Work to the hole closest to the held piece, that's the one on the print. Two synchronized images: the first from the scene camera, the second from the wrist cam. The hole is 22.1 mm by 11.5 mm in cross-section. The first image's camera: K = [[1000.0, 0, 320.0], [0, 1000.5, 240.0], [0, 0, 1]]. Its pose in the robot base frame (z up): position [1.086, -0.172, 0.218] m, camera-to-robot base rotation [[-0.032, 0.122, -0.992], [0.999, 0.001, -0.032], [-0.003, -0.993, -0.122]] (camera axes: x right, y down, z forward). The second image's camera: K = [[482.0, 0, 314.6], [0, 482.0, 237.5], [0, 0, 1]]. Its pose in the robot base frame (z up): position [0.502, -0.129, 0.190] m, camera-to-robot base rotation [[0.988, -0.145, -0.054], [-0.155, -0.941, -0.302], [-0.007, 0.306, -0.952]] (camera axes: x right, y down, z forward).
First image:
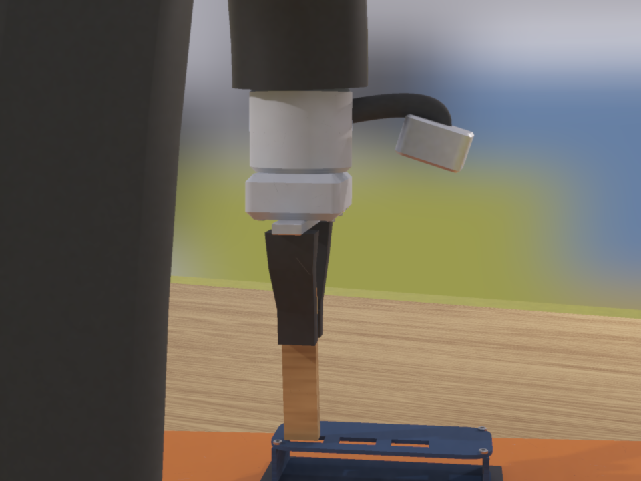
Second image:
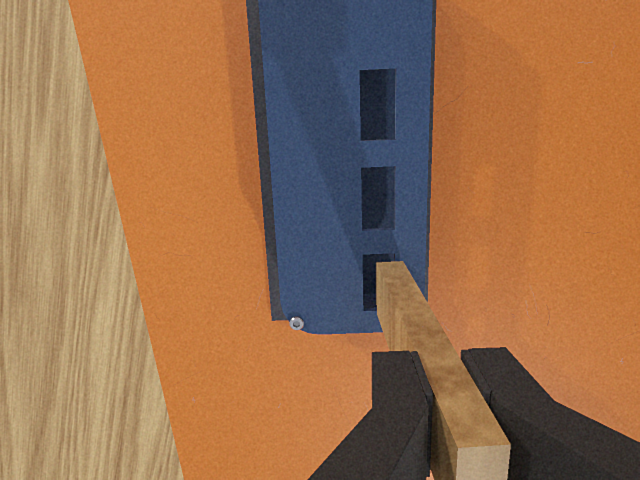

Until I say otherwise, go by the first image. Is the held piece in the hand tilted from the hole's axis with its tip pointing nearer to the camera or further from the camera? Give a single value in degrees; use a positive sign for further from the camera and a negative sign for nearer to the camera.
2.4

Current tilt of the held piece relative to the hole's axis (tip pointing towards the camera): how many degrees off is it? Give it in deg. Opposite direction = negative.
-2.4

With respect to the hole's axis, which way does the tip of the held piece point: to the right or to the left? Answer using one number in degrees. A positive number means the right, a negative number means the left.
1.1

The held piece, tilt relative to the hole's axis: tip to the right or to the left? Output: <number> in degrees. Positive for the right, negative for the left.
1.1

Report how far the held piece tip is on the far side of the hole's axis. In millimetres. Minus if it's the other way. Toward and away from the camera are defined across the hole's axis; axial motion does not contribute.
-3.3

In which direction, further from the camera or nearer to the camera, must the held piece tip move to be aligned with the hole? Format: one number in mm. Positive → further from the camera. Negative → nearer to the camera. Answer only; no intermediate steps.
3.3
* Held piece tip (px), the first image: (302, 437)
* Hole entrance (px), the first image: (305, 438)
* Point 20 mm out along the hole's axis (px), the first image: (305, 405)
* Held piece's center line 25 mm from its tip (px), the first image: (301, 396)
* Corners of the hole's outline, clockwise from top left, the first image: (288, 434), (325, 436), (322, 442), (285, 440)
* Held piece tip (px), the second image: (389, 287)
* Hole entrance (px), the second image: (378, 282)
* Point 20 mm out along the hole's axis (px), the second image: (386, 307)
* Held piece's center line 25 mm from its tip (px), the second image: (404, 321)
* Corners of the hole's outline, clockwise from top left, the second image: (362, 254), (395, 253), (394, 310), (363, 311)
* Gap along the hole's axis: 1.8 mm
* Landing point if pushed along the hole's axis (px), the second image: (388, 285)
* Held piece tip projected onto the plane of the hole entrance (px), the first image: (302, 440)

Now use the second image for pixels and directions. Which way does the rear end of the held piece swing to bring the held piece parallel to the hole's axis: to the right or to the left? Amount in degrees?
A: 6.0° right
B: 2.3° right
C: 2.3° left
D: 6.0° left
C

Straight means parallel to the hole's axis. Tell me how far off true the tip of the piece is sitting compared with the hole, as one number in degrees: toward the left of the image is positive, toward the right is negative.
2.3°
